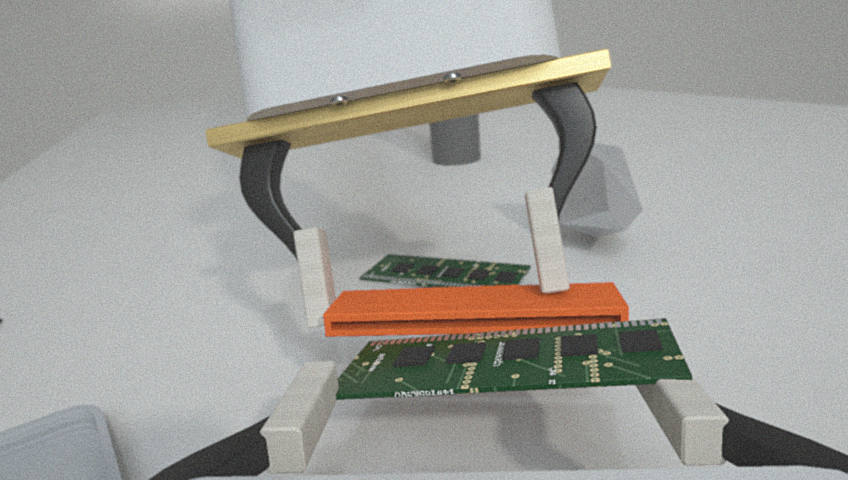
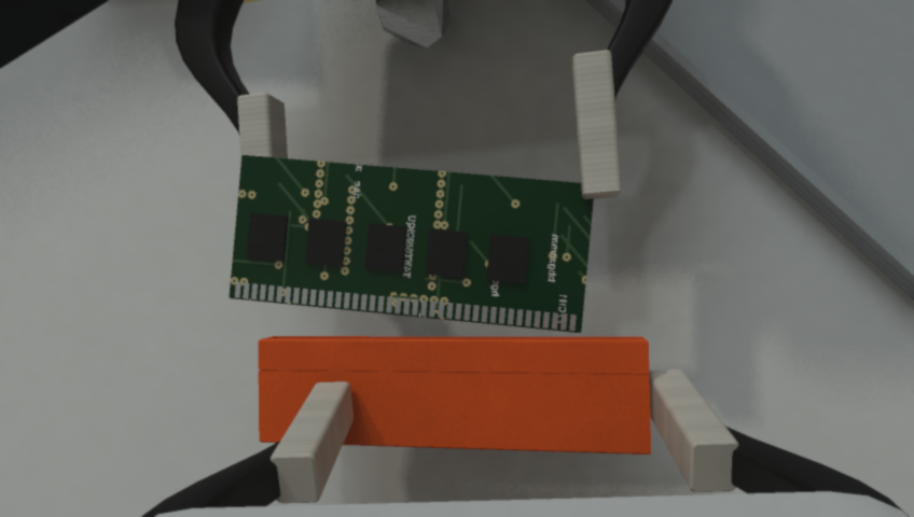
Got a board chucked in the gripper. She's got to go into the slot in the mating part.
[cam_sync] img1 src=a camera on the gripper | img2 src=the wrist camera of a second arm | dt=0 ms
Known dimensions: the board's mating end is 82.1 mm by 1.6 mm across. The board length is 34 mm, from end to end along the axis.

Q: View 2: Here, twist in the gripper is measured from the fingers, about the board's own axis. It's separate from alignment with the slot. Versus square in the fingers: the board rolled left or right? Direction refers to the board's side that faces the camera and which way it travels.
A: right
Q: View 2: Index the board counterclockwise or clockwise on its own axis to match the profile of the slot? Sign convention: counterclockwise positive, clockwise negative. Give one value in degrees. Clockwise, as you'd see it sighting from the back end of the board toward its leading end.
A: -6
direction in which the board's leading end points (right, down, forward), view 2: [-0.09, 1.00, 0.00]
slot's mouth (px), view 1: (470,322)
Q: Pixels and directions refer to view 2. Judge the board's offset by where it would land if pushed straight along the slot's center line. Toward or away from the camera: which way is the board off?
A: Away from the camera
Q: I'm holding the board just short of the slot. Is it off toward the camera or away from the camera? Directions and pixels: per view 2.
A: It's off away from the camera.
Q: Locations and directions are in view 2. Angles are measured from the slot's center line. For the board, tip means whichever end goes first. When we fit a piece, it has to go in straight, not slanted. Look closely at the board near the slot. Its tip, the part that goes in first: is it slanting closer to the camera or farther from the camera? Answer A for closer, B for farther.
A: B
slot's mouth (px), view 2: (445,337)
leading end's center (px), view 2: (402,315)
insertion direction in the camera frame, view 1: [0.13, -0.22, 0.97]
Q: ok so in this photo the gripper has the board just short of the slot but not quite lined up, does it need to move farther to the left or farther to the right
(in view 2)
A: farther to the right
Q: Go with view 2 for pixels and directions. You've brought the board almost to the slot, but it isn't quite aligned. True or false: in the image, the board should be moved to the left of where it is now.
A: False
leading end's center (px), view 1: (507,332)
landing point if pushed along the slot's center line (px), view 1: (507,326)
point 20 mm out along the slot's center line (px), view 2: (444,249)
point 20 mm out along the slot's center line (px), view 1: (467,350)
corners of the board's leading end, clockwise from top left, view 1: (375,340), (658,318), (658,324), (376,345)
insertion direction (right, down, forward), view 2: [0.02, 1.00, -0.02]
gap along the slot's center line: 0.005 m
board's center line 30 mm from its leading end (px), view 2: (414,186)
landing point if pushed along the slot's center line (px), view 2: (402,337)
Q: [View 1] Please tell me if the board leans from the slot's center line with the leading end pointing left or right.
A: right
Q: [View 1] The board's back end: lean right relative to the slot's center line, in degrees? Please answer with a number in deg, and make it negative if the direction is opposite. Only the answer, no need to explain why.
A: -6
